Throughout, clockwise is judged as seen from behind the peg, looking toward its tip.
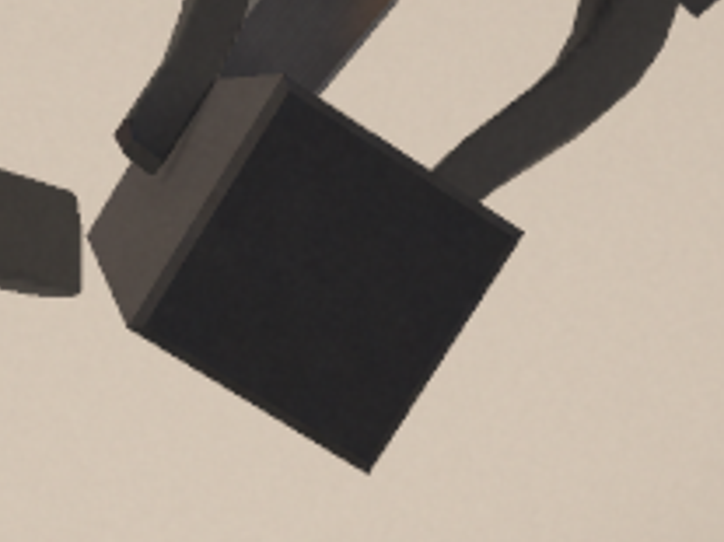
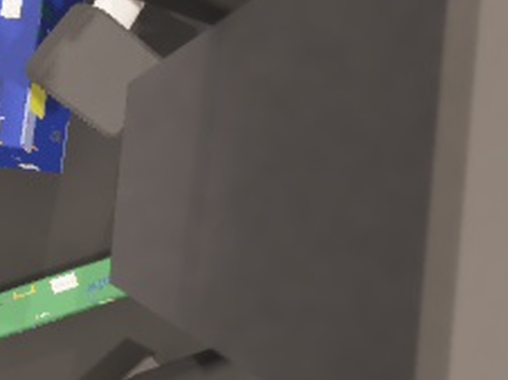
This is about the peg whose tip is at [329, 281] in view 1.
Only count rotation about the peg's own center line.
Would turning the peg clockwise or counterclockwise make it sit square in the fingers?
counterclockwise
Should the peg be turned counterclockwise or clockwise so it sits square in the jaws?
counterclockwise
